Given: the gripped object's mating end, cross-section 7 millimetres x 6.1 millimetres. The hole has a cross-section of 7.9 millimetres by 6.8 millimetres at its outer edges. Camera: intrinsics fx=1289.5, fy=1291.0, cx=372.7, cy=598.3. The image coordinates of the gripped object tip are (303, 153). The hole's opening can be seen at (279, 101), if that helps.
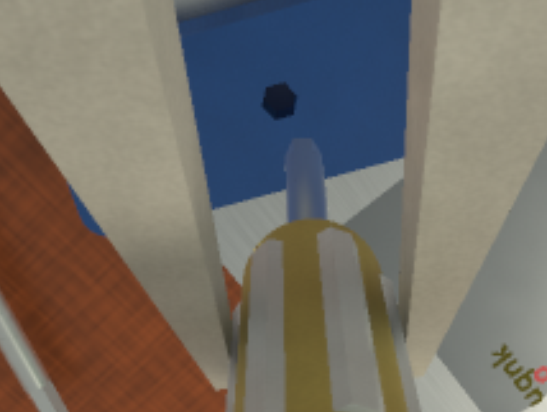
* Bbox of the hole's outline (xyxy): [262, 82, 297, 119]
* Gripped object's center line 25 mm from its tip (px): (305, 188)
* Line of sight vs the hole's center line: 12°
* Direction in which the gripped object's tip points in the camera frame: [-0.06, -0.54, 0.84]

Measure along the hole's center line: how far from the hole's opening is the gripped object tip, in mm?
Hard to tell from nearly end-on: probably 18 to 48 mm. A look from the side would help.
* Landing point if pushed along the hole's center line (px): (300, 123)
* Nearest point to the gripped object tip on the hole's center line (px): (280, 130)

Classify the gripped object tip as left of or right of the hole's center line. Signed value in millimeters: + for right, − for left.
4.3

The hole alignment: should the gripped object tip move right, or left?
Left

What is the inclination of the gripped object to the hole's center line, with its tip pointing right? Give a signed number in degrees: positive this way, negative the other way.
0

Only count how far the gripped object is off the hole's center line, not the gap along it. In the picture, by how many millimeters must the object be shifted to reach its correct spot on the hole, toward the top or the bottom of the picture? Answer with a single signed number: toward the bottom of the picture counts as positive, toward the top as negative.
-4.4 mm

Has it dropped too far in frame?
Yes

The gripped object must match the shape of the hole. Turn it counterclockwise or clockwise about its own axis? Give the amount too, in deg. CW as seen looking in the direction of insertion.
12° counterclockwise

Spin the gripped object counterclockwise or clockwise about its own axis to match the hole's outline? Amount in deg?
12° counterclockwise
